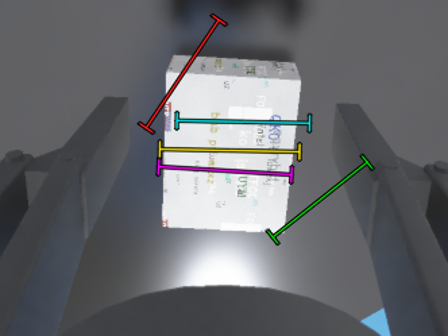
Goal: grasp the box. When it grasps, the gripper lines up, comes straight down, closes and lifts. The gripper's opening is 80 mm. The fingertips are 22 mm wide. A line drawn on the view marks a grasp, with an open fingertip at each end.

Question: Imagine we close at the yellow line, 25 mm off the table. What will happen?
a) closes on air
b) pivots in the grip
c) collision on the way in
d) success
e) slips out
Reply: d
